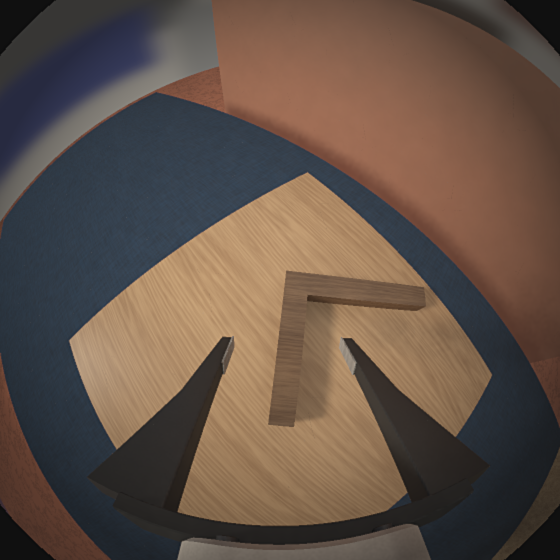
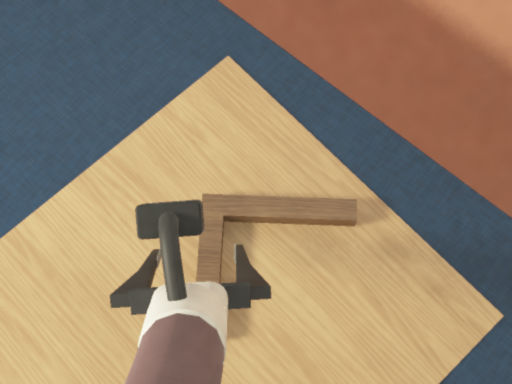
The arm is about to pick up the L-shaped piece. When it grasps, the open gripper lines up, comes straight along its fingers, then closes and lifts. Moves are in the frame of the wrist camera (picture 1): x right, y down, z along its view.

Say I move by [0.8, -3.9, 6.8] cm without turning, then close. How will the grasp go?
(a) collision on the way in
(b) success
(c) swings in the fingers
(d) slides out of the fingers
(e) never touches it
e
